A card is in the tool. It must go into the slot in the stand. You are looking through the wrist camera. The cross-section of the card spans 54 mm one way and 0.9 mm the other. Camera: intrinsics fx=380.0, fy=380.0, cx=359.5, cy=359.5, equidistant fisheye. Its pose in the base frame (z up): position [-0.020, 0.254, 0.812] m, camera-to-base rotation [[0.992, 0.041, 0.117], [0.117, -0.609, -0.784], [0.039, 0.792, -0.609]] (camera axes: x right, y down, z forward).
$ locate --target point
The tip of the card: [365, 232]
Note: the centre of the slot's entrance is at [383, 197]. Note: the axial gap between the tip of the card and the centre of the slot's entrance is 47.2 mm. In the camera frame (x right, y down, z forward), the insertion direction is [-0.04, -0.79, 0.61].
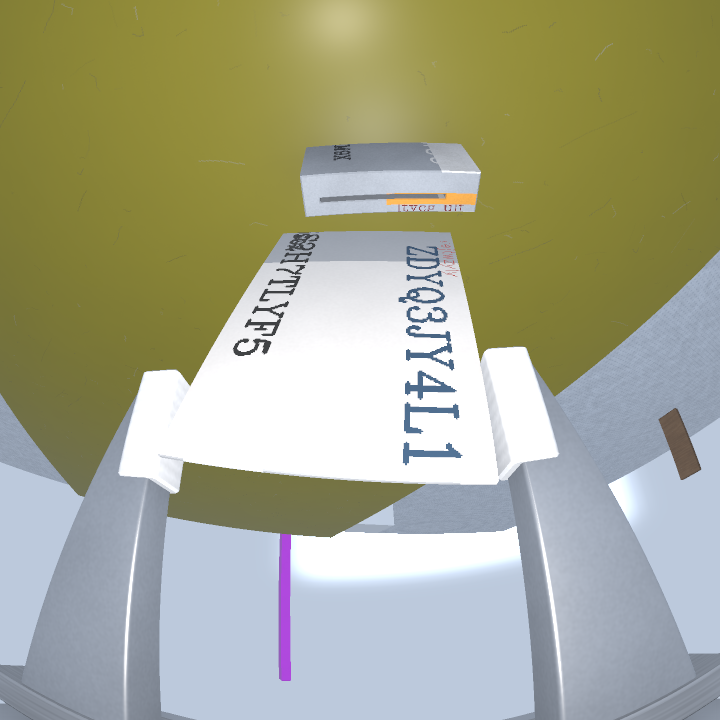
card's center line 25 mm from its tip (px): [356, 268]
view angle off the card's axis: 23°
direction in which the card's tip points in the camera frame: [0.10, -0.67, 0.74]
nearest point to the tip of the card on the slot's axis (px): [395, 261]
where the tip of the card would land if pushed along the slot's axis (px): [359, 172]
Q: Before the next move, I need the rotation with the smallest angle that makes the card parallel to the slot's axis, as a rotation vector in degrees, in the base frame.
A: [9, 9, 0]
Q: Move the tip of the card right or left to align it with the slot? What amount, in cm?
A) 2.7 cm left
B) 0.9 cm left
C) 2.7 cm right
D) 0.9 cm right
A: D
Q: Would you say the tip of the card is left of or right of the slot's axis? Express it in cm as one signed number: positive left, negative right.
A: +0.9
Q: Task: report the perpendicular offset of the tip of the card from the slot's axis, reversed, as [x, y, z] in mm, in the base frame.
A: [11.9, -11.0, 0.0]
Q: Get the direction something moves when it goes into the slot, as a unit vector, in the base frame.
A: [0.00, 0.00, -1.00]
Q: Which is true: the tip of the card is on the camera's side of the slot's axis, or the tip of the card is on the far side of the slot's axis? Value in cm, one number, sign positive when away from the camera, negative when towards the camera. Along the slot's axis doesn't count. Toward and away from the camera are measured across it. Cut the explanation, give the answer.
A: -1.4
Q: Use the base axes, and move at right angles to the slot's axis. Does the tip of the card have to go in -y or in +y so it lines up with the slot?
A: -y
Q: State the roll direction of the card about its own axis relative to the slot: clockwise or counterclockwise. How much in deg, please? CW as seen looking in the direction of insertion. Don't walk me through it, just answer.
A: 1° counterclockwise
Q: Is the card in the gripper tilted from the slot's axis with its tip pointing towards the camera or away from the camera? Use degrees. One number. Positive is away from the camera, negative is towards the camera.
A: +11
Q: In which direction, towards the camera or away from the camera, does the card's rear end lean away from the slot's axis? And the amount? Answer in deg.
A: 11° towards
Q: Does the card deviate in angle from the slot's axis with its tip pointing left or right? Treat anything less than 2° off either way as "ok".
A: right
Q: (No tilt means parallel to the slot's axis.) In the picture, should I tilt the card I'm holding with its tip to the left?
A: Yes
